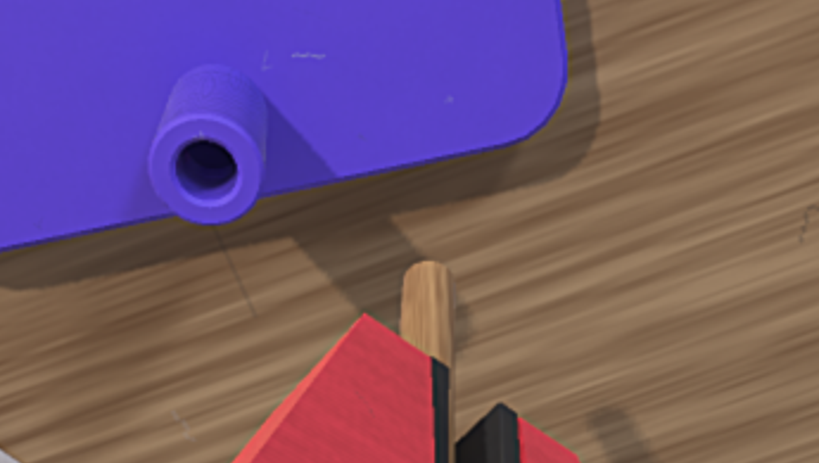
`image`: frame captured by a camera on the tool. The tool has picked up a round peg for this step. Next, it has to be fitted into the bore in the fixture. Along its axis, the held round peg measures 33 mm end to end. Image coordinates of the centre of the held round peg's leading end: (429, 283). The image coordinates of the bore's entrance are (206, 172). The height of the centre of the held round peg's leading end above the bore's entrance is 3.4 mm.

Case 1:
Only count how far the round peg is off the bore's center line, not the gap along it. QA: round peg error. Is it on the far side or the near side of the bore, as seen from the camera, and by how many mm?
Far side, 11.5 mm
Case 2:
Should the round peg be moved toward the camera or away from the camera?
toward the camera
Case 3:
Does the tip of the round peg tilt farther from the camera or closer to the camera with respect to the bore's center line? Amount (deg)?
10° closer
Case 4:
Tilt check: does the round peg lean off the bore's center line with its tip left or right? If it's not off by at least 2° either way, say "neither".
right
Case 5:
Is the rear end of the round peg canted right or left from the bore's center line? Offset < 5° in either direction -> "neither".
left
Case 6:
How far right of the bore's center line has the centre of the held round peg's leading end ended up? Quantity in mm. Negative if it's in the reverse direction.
+21.3
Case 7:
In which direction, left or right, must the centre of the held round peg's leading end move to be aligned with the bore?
left
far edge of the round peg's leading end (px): (430, 306)
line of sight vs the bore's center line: 17°
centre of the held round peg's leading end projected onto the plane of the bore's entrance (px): (425, 272)
